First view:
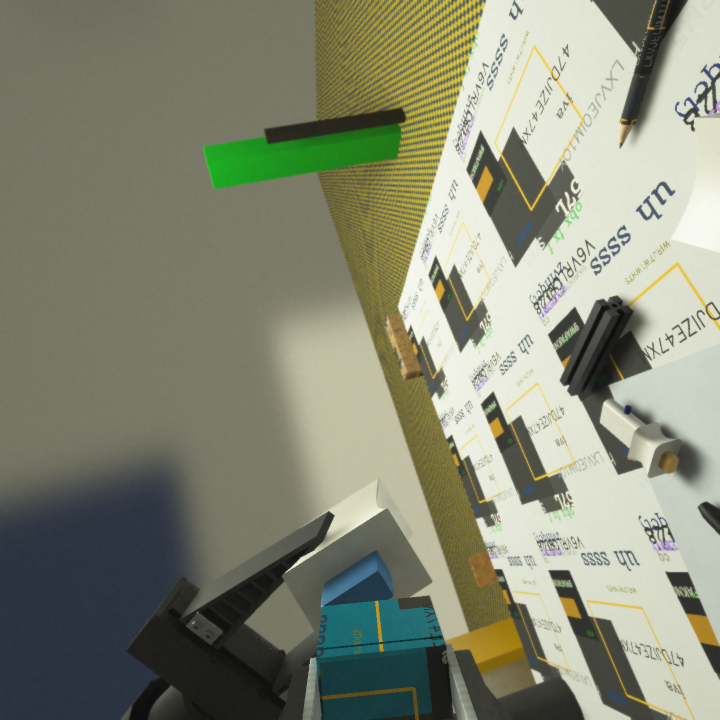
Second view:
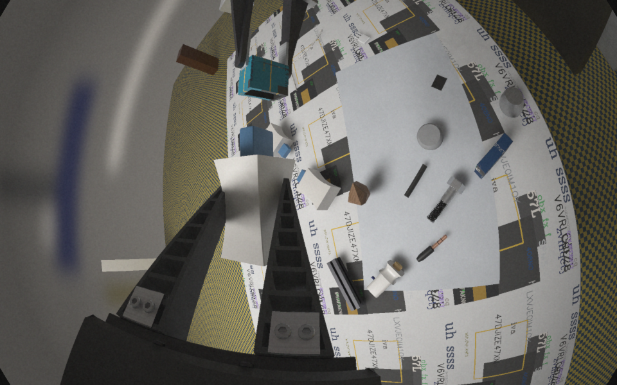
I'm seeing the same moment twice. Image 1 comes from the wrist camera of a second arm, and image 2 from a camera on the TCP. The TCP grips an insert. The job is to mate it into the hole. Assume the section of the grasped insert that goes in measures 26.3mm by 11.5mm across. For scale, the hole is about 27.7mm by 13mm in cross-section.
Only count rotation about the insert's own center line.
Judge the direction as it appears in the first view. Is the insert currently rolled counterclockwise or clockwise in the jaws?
Clockwise
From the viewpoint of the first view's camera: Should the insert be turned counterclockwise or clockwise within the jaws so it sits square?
Counterclockwise
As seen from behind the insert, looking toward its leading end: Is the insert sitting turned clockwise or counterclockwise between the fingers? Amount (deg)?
20.7° counterclockwise
